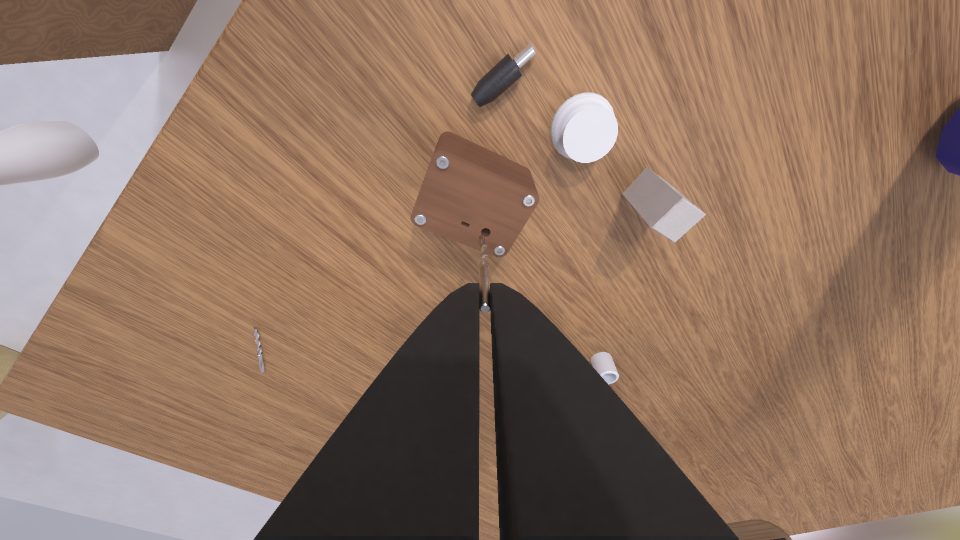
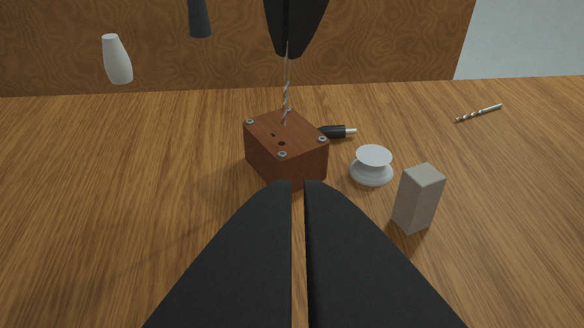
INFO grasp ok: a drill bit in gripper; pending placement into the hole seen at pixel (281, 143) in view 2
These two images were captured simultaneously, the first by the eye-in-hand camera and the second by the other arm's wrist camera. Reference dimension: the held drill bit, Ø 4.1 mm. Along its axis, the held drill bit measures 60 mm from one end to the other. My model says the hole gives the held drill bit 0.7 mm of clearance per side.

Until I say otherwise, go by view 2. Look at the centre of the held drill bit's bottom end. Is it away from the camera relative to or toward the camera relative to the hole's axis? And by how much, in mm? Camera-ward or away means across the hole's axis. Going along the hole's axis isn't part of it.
5.1 mm away
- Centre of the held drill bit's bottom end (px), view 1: (482, 236)
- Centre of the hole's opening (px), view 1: (485, 232)
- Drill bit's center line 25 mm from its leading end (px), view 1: (483, 260)
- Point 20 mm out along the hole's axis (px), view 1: (486, 252)
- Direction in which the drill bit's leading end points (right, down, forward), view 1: [-0.01, -0.52, 0.86]
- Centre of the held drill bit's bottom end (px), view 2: (283, 124)
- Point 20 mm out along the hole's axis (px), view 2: (281, 119)
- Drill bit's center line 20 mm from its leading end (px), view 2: (285, 98)
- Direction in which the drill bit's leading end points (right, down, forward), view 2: [-0.07, 0.82, 0.57]
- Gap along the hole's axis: 12.8 mm
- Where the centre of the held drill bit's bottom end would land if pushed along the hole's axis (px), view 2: (283, 139)
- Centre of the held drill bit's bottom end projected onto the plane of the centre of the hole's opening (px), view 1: (482, 224)
